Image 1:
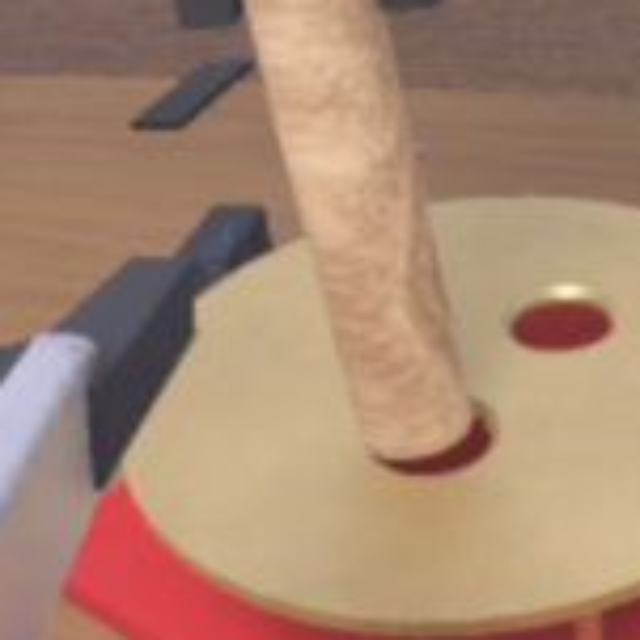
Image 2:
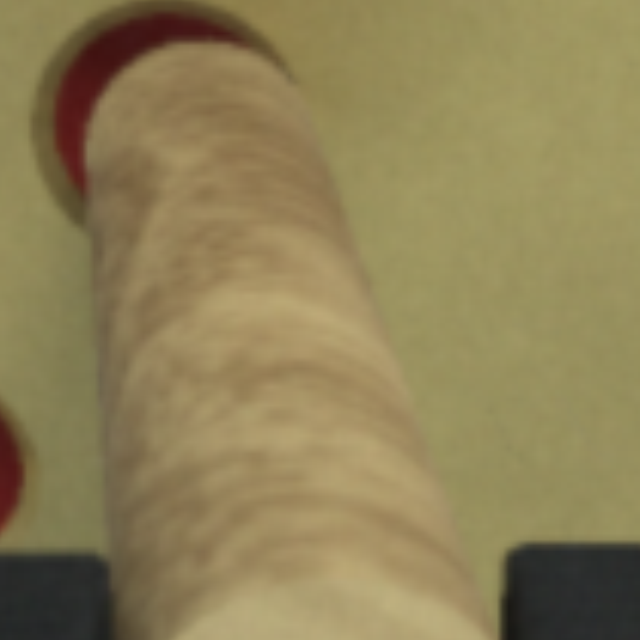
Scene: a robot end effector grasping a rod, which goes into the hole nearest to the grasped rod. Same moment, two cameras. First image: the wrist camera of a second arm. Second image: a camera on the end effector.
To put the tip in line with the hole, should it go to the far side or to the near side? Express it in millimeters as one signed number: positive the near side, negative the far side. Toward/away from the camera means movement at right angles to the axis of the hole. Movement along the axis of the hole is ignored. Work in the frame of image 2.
1.5
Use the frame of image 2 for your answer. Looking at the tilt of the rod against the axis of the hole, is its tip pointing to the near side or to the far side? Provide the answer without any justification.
Near side
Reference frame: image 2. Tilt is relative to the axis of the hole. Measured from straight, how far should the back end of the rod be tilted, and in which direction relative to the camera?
3°, toward the camera
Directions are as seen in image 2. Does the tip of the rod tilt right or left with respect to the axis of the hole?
Left
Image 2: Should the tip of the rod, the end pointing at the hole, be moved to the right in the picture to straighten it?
Yes
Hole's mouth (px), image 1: [433, 432]
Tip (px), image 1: [416, 424]
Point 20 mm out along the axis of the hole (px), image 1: [420, 353]
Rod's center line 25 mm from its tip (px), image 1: [390, 321]
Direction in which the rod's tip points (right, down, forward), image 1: [0.19, 0.88, 0.44]
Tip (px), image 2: [201, 152]
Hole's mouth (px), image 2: [168, 132]
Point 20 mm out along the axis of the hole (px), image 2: [163, 193]
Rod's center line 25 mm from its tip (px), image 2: [220, 245]
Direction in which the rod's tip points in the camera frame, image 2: [-0.14, -0.44, 0.89]
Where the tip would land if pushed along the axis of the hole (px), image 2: [202, 148]
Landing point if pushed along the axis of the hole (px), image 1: [417, 429]
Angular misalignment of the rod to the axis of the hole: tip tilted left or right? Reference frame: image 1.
Right
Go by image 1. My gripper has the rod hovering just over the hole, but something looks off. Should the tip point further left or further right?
Further left.
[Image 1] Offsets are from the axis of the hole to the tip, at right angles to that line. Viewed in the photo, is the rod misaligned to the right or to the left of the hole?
Left
